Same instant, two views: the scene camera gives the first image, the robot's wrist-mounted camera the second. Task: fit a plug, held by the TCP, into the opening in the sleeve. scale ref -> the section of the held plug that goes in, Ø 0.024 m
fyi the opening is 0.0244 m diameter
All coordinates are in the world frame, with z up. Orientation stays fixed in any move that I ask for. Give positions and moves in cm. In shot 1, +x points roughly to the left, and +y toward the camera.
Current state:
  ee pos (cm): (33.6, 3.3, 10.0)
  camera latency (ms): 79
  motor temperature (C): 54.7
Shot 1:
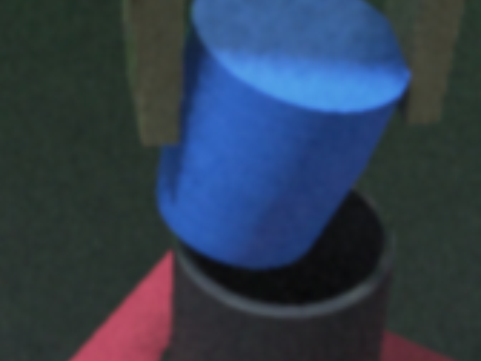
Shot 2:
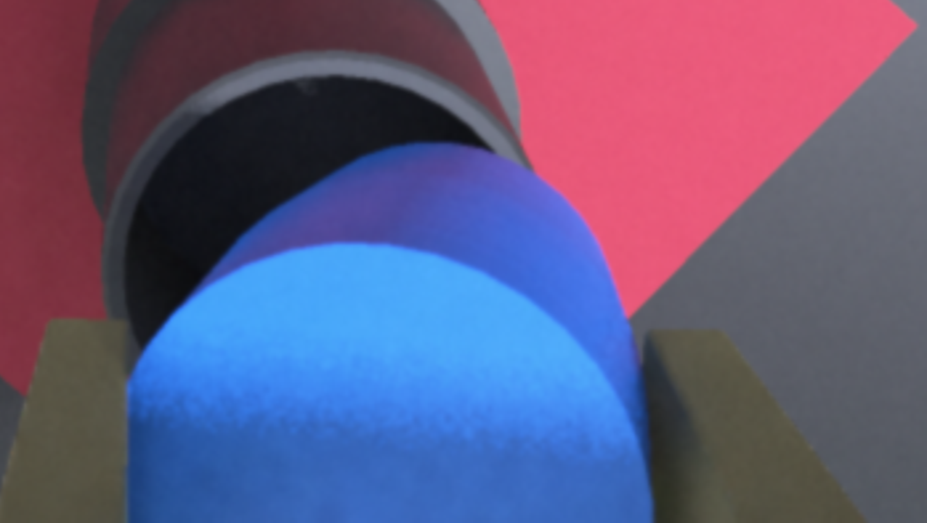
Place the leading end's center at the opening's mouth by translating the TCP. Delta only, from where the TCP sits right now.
(-0.6, -0.1, -0.5)
